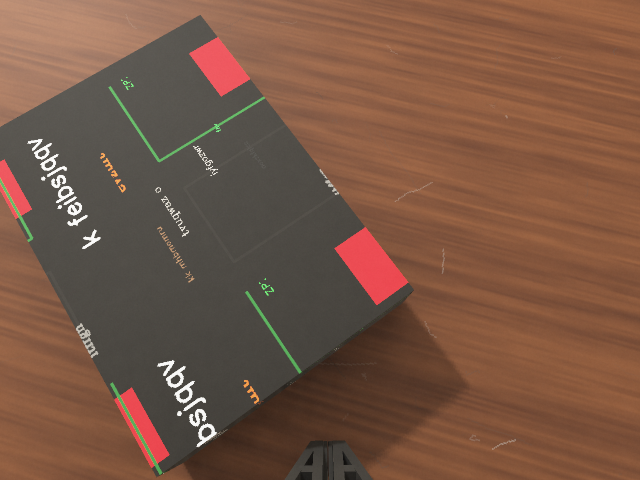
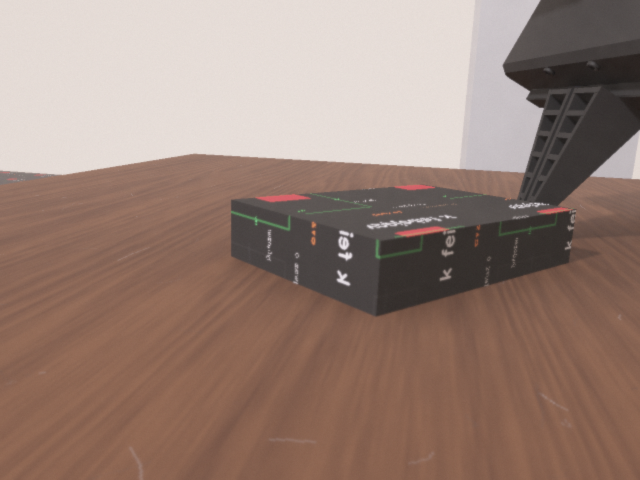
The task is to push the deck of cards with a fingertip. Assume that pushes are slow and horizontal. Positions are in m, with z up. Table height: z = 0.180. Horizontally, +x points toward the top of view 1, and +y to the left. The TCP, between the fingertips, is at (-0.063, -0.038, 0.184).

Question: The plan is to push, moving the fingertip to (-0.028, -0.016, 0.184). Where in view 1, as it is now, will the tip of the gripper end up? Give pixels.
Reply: (247, 309)

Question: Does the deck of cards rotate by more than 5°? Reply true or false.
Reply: false
